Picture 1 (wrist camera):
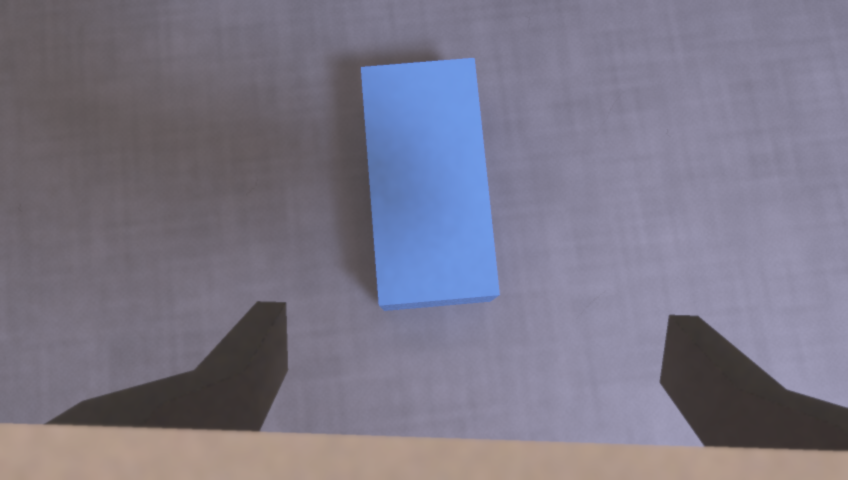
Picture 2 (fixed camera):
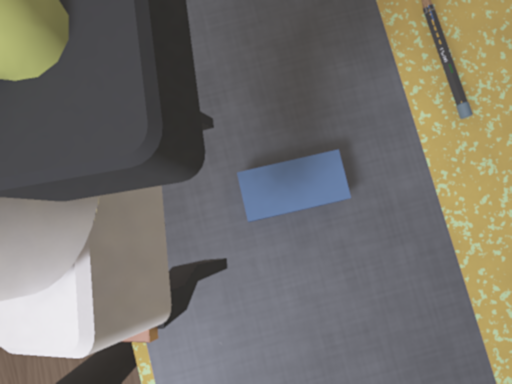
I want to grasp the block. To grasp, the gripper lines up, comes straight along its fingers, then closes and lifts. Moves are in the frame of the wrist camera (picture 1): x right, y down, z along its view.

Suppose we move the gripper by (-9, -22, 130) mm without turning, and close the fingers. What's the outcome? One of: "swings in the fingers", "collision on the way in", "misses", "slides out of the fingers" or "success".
success

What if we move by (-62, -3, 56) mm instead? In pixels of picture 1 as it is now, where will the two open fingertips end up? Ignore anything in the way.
(109, 295) and (369, 303)

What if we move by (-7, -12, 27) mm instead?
(282, 269) and (591, 279)

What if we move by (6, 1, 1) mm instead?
(317, 342) and (690, 355)

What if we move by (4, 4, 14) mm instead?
(321, 347) and (660, 358)

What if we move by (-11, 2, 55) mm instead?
(290, 315) and (553, 324)

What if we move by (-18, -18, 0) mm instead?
(192, 243) and (568, 255)

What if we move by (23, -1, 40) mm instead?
(409, 310) and (695, 319)
